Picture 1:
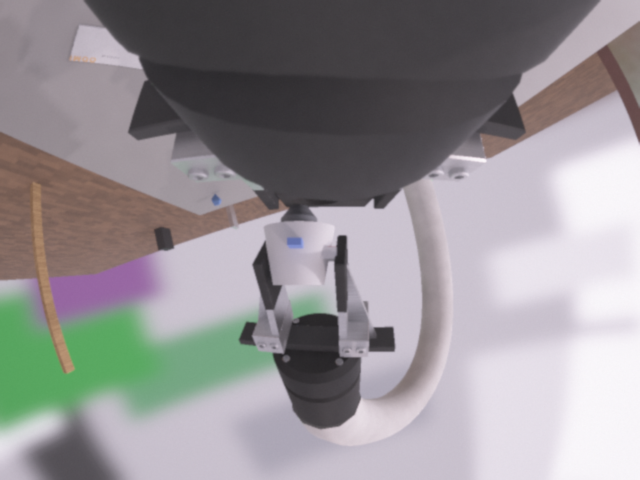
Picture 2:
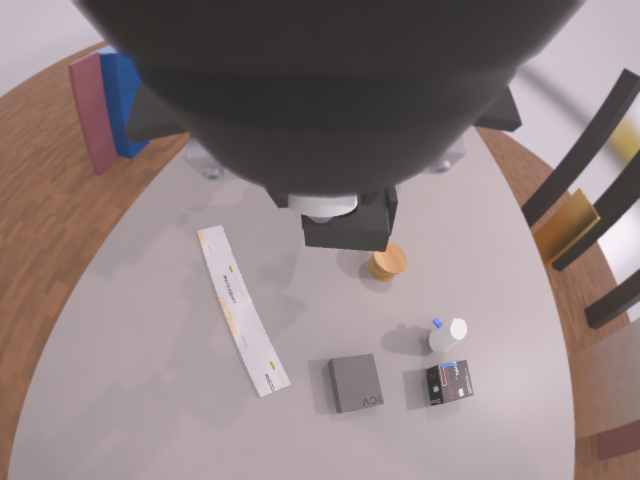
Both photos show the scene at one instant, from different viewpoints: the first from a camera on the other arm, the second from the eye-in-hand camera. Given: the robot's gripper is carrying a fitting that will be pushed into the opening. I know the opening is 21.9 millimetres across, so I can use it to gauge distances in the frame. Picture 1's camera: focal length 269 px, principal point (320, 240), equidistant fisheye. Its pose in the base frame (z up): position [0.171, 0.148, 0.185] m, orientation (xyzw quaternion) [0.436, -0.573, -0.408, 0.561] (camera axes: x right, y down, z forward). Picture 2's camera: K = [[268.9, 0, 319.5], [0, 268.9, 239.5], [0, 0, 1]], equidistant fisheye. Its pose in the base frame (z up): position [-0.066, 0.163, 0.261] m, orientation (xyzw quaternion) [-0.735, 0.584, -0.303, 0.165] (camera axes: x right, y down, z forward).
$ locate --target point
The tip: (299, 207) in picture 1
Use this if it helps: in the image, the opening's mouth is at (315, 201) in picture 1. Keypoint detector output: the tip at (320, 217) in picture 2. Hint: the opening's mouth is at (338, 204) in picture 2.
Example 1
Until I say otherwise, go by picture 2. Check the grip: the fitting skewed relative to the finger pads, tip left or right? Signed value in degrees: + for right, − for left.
-1
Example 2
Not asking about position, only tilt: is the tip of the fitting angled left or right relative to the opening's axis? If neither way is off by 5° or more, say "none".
none
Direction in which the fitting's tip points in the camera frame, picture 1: [-0.01, -0.98, 0.18]
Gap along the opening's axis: 0.8 mm
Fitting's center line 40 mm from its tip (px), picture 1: (298, 284)
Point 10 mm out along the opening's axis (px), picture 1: (315, 222)
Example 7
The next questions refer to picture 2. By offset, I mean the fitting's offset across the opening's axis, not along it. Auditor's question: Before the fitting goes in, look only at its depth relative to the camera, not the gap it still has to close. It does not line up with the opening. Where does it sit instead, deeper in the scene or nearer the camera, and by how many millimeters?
Nearer the camera, 11.6 mm
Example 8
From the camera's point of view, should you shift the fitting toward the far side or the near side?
The far side
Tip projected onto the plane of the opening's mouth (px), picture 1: (299, 205)
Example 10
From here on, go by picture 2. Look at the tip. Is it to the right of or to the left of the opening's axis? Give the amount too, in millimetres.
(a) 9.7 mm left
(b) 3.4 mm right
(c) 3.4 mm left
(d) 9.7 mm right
a
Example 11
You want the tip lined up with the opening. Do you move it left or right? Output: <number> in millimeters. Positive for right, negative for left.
9.7
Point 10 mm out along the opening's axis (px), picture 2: (339, 190)
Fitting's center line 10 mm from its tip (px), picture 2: (320, 201)
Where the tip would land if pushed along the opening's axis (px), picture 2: (321, 218)
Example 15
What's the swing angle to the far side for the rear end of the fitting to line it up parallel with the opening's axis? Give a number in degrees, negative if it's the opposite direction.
-8
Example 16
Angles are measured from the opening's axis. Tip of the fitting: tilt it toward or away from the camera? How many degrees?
Away, 8°
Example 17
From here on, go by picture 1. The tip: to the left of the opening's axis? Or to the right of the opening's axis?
Left
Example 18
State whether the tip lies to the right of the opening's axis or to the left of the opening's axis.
Left
